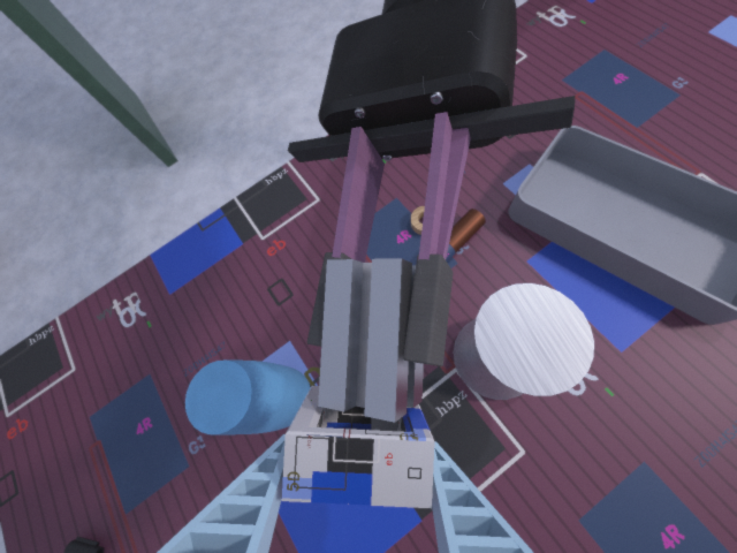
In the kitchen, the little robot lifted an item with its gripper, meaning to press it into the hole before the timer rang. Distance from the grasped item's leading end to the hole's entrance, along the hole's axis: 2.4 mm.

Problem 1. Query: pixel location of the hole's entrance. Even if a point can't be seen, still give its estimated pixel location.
[362, 409]

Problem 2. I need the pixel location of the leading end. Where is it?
[372, 403]

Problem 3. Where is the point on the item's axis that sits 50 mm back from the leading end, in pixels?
[378, 274]

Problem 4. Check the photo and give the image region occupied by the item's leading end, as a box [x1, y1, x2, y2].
[318, 389, 422, 422]

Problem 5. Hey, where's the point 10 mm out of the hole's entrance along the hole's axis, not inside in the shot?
[363, 383]

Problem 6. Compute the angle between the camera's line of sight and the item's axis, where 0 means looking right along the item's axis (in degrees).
74°

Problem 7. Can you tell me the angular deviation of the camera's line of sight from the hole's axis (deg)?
69°

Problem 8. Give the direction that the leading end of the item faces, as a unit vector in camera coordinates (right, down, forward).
[-0.05, 0.99, -0.09]

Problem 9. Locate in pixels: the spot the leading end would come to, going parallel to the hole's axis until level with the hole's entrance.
[372, 409]

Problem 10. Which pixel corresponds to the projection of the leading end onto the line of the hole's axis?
[362, 403]

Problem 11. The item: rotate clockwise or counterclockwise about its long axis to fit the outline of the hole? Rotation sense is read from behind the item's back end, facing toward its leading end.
counterclockwise

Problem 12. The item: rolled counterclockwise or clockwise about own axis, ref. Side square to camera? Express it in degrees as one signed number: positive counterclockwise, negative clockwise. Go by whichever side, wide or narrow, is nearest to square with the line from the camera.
-24

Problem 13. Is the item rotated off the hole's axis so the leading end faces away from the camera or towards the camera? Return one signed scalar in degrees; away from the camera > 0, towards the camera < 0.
-4

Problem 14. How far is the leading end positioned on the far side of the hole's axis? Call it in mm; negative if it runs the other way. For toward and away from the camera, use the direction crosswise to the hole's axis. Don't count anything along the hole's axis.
0.3

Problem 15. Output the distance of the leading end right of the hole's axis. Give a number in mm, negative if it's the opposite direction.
3.9

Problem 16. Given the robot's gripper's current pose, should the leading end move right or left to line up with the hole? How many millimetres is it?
left, 3.9 mm
